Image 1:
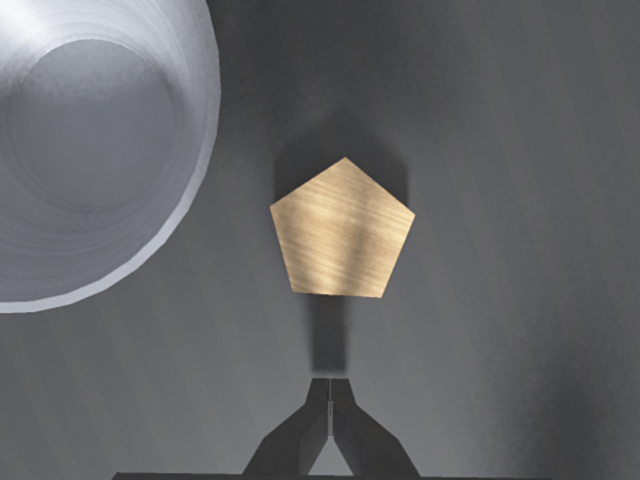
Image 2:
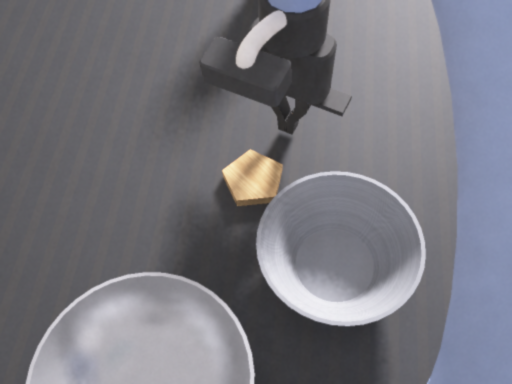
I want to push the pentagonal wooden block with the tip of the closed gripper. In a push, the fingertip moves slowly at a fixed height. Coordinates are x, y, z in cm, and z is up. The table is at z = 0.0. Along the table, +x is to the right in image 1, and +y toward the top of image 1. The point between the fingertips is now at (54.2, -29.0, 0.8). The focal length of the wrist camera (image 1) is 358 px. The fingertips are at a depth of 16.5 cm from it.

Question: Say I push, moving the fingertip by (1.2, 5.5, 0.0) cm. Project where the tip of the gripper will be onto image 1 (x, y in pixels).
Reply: (356, 275)

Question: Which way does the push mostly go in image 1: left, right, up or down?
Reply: up

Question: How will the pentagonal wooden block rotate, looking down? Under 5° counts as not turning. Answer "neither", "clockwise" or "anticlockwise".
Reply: anticlockwise
